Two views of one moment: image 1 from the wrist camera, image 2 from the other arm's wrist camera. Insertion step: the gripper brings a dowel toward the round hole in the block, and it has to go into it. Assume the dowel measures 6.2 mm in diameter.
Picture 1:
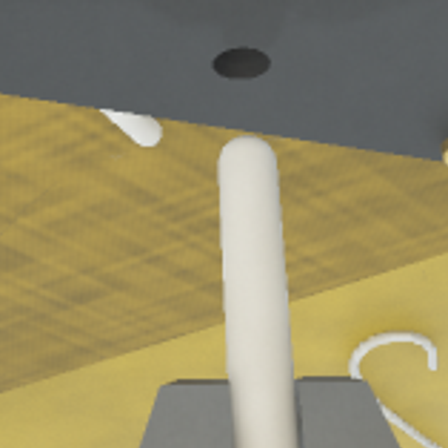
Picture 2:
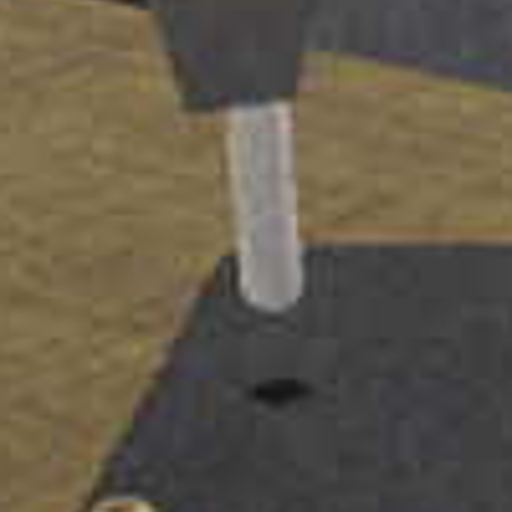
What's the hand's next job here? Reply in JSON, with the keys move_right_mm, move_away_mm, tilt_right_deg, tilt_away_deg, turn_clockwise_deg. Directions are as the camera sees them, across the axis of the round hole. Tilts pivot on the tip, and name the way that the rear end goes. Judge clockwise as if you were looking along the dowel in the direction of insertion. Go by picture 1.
{"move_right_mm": 0.0, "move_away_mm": 0.0, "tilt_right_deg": 0, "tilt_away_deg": -1, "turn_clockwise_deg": 0}
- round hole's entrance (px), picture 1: (241,64)
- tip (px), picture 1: (245,139)
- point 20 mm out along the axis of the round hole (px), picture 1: (251,237)
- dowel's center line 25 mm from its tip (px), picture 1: (261,389)
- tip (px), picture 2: (274,309)
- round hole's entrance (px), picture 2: (279,391)
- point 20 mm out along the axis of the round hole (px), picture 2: (266,211)
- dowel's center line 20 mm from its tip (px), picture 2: (257,125)
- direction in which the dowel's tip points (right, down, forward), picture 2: [0.06, 0.89, 0.45]
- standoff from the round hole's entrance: 9.2 mm
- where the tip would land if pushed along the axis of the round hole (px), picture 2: (279,391)
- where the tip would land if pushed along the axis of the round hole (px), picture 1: (241,63)
